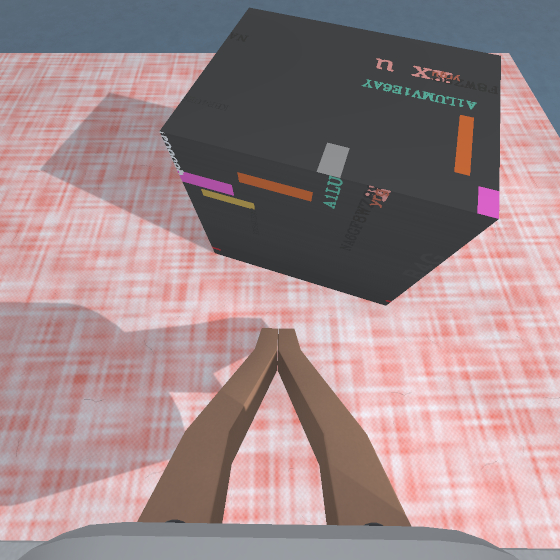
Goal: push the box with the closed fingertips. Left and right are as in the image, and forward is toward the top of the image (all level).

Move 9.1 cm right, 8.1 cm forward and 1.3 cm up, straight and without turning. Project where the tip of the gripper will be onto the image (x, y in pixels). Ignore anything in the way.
(432, 196)

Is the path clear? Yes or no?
No

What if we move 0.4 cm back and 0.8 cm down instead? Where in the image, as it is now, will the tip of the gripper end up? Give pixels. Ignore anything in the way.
(277, 349)

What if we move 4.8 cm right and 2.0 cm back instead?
(376, 380)

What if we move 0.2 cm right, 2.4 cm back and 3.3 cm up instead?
(284, 389)

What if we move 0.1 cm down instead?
(277, 338)

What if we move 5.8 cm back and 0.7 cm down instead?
(277, 469)
